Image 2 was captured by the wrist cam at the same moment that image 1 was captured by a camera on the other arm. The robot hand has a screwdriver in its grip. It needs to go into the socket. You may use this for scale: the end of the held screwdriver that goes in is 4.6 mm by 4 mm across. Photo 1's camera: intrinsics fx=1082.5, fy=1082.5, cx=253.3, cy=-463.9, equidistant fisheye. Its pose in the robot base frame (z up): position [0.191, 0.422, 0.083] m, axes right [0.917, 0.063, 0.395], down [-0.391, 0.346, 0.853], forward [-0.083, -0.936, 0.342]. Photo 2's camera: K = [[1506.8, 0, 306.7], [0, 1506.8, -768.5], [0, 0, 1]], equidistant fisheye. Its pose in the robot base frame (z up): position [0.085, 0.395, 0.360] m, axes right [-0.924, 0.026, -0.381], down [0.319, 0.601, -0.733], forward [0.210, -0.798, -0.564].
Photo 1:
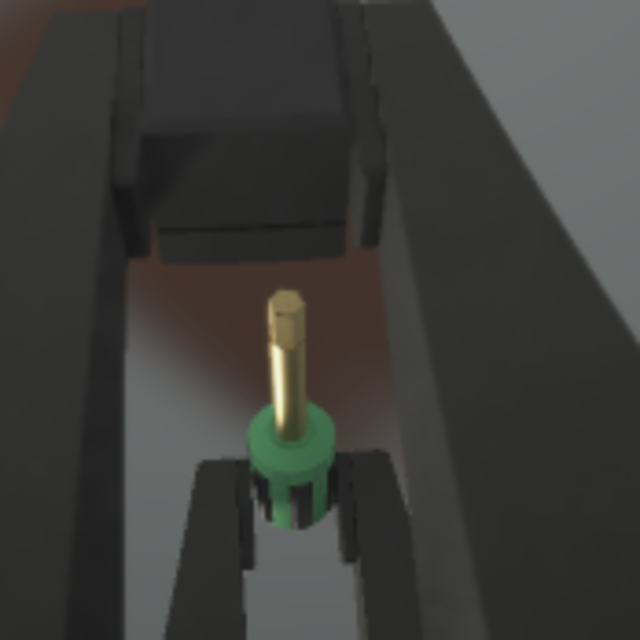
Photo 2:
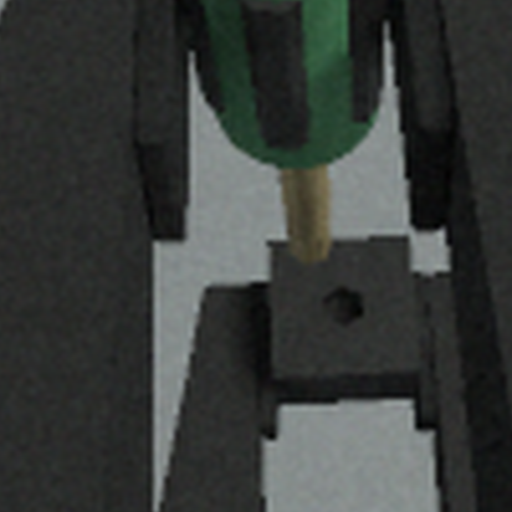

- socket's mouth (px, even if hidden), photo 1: (249,189)
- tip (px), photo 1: (286,302)
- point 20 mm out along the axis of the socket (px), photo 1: (253,278)
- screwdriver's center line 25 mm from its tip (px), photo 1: (289,378)
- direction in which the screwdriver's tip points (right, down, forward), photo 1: [-0.04, -0.93, -0.36]
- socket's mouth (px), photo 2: (343,305)
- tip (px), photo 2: (310,246)
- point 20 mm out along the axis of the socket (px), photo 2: (345,268)
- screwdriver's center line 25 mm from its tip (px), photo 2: (304,181)
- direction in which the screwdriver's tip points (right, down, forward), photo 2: [0.02, 0.81, 0.59]
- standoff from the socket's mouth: 28.2 mm
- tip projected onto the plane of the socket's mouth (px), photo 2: (312,302)
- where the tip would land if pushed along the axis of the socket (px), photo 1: (285,182)
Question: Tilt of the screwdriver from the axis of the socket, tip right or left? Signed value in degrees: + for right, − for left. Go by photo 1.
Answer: -1
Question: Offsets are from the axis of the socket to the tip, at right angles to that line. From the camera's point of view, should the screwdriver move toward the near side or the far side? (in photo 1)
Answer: Toward the near side.
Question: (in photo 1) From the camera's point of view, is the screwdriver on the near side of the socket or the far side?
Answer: The far side.
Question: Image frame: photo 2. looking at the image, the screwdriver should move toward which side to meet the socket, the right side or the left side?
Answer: the right side
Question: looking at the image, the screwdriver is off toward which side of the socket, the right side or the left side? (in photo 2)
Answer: the left side
